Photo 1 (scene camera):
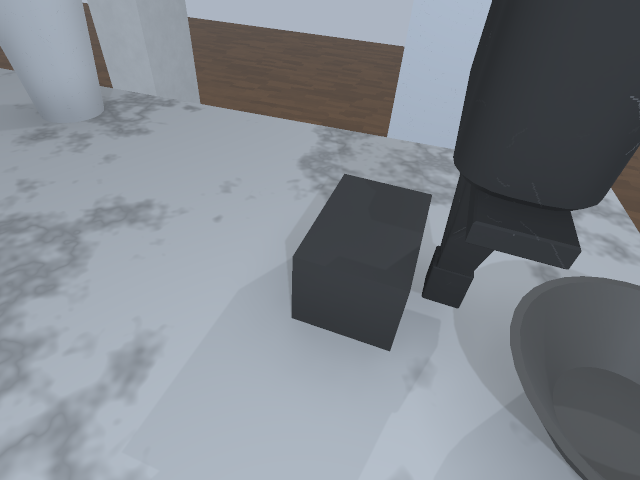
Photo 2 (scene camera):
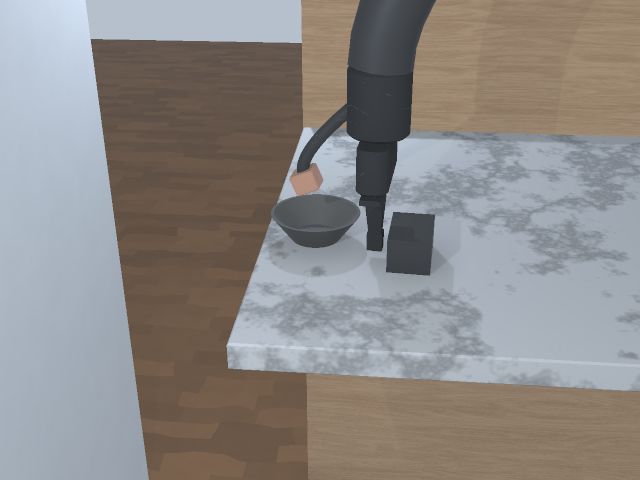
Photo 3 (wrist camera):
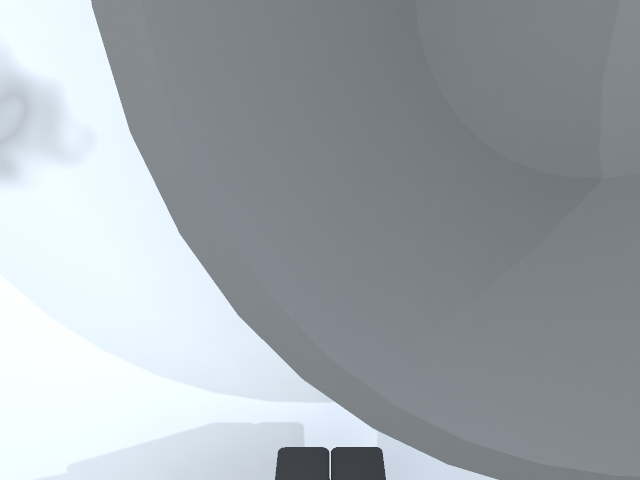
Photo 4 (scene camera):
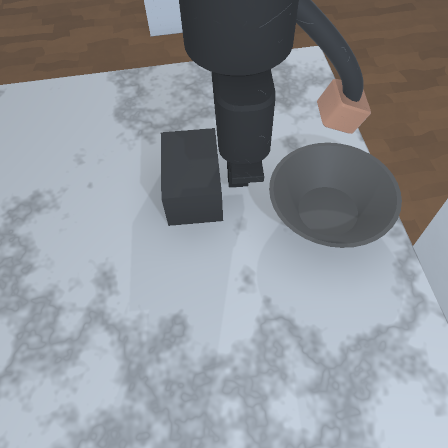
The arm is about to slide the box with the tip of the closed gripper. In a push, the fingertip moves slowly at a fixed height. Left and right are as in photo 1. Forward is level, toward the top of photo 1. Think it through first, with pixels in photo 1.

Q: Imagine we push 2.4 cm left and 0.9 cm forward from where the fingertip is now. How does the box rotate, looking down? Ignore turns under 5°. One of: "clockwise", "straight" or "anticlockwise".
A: Center of mass: (364, 253)
Path: (441, 291) to (388, 275)
The line of the push goes through the center of mass.
That leaves almost no lever to turn it.
Answer: straight
